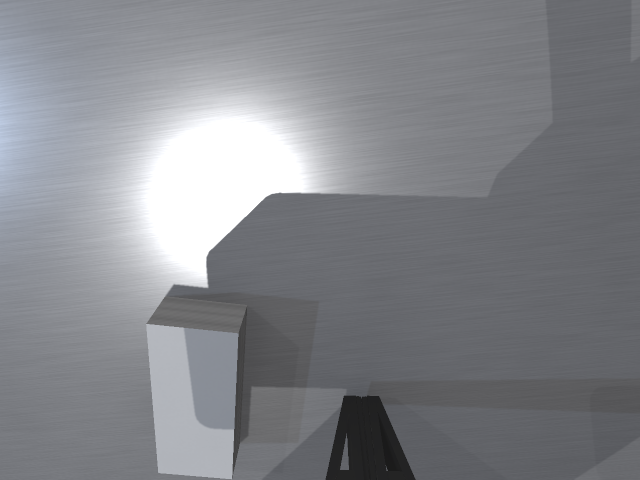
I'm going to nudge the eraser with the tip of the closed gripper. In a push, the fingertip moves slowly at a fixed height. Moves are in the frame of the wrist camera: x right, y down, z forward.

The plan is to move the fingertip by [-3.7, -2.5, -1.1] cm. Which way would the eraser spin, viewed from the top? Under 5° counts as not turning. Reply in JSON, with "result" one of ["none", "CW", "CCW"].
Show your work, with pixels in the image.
The push goes from [360, 406] to [222, 328].
In the image, it goes mostly left.
The center of mass is at [200, 393]. Projected to the push's height, it's at [201, 389].
The push's line passes above the center of mass.
Pushing left, above the center of mass, turns it counterclockwise.
Answer: {"result": "CCW"}
